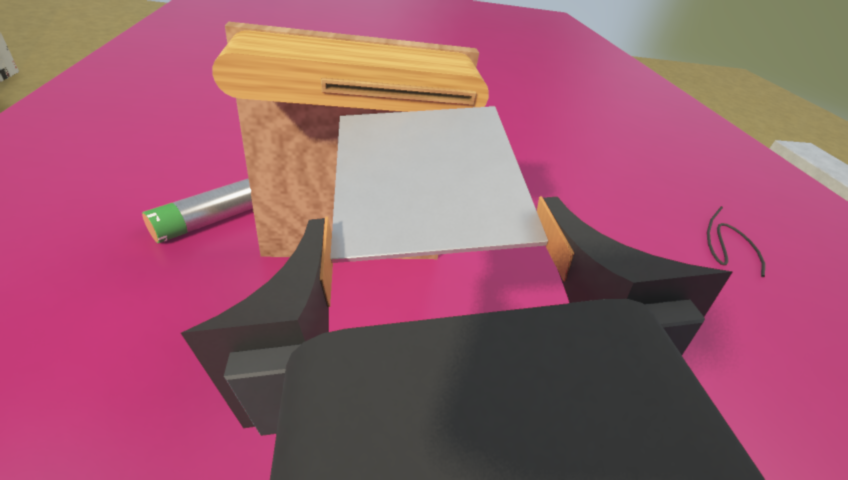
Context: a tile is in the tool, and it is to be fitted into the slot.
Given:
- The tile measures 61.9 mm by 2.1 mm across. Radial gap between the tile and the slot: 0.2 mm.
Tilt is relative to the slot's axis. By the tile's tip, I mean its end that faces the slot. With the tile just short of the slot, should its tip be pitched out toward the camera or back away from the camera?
Back away from the camera
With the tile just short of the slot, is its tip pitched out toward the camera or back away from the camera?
Out toward the camera
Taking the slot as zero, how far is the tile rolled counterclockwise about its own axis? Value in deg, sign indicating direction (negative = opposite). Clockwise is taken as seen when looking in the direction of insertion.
+9
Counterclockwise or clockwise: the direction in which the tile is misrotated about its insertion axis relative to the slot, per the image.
counterclockwise
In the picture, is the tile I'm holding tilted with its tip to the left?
No
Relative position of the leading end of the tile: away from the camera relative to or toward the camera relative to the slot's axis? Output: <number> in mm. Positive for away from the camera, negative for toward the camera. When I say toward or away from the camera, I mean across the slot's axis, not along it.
+3
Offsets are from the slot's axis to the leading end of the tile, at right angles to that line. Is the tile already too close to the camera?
No
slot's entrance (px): [400, 92]
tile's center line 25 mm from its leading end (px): [424, 150]
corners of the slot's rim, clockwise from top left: [325, 83], [471, 95], [470, 101], [325, 89]
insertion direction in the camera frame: [-0.12, -0.65, 0.75]
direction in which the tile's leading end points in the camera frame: [-0.10, -0.74, 0.67]
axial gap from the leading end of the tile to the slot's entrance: 16 mm
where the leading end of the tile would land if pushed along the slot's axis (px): [414, 97]
